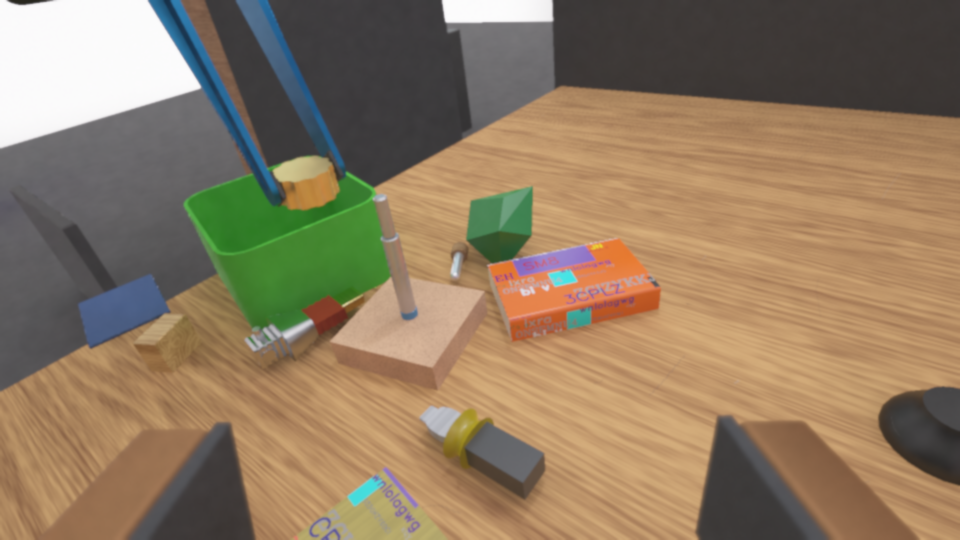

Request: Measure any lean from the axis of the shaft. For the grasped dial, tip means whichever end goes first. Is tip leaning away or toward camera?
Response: away
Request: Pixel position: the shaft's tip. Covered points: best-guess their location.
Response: [379, 196]
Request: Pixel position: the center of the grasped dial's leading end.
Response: [310, 195]
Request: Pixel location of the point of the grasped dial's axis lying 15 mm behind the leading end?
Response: [302, 170]
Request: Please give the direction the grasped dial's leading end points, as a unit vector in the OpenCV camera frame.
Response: [0.08, 0.80, 0.59]
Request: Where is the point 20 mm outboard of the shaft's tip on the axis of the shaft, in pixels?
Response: [371, 162]
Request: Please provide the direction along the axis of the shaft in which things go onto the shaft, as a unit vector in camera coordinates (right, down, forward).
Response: [0.12, 0.82, 0.56]
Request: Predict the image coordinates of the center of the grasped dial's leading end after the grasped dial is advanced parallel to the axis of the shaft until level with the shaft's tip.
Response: [314, 207]
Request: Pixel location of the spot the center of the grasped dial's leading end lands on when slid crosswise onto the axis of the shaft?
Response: [376, 184]
